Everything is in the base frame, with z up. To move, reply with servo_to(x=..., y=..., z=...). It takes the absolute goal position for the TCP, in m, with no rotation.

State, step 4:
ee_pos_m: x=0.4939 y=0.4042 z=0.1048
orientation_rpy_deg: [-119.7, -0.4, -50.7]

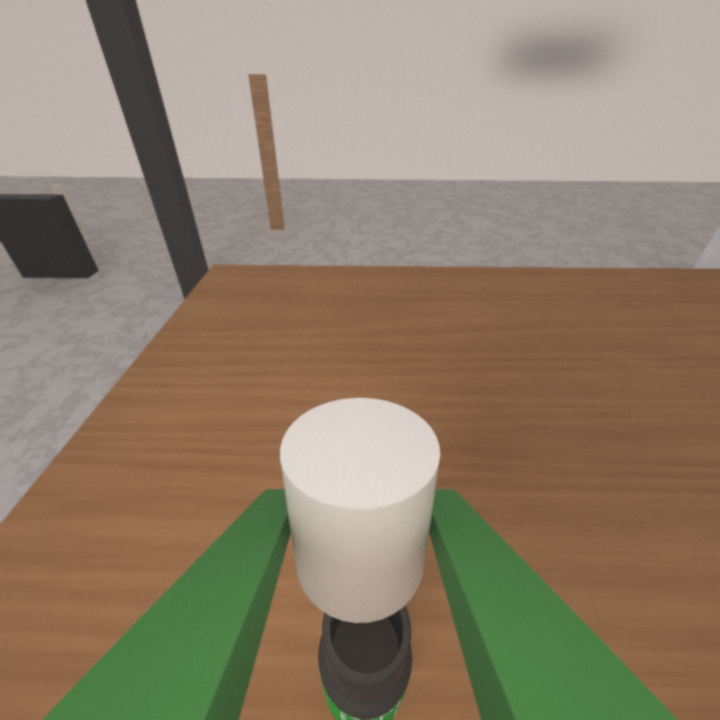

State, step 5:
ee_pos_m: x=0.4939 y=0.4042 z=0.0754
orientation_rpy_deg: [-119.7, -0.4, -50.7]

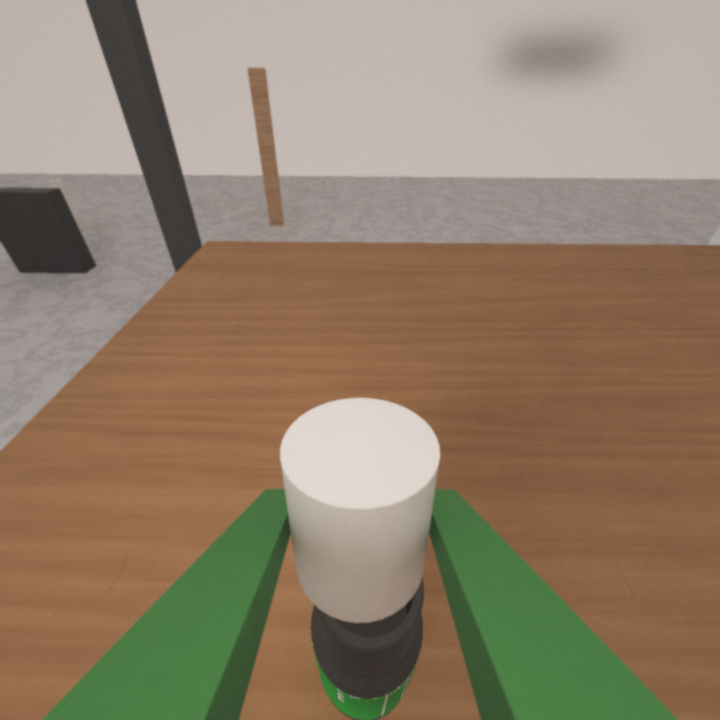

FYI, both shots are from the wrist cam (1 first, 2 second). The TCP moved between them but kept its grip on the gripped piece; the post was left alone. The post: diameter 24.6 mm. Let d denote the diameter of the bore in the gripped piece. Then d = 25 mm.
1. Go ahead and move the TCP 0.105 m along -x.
servo_to(x=0.3889, y=0.4042, z=0.0754)
